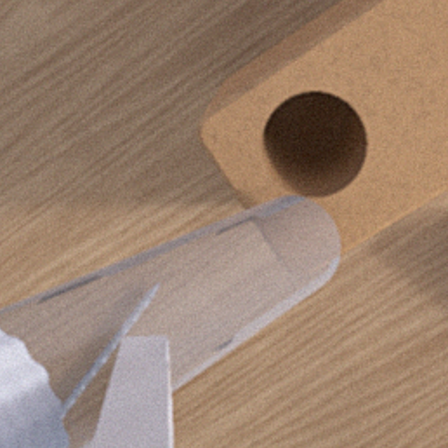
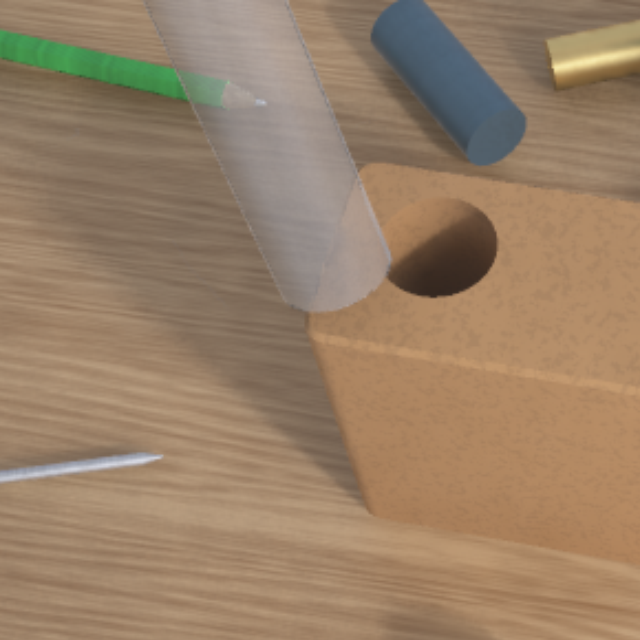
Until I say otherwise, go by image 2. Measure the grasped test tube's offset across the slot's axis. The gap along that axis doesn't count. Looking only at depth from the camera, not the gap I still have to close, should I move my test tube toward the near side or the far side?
Toward the far side.
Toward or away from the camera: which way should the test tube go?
Away from the camera
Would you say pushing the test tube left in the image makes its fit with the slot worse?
Yes
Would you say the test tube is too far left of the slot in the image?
Yes
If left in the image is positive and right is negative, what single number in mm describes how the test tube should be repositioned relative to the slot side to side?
-18.6 mm
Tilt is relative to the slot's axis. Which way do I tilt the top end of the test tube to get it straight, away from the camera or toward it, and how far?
Toward the camera, 20 degrees
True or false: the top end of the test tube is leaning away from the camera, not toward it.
True
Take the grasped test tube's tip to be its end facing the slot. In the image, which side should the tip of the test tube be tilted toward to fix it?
Left
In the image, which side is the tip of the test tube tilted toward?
Right
